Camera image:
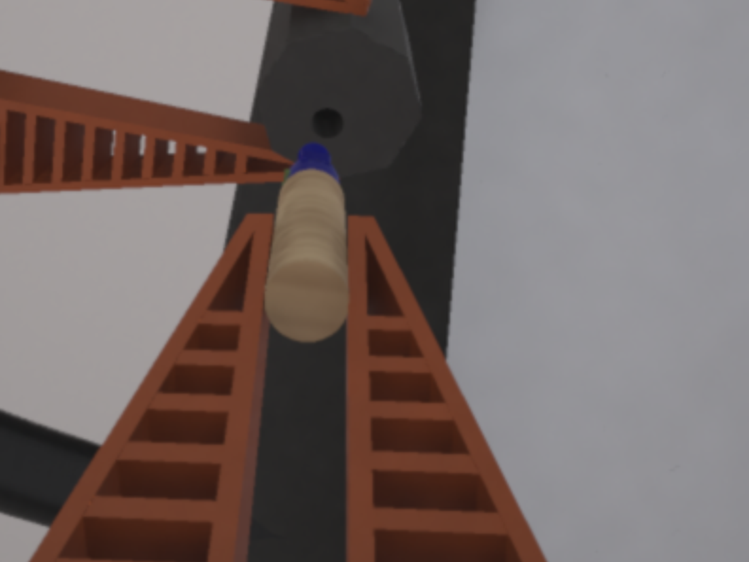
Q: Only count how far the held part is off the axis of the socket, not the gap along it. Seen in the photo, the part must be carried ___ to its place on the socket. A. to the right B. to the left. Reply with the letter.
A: A
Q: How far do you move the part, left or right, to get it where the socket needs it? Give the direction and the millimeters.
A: 3 mm right
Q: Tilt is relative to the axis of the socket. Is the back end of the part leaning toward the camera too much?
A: Yes
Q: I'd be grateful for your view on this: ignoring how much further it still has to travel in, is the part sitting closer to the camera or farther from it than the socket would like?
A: closer
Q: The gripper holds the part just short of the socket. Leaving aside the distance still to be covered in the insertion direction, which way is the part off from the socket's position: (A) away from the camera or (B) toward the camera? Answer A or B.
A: B
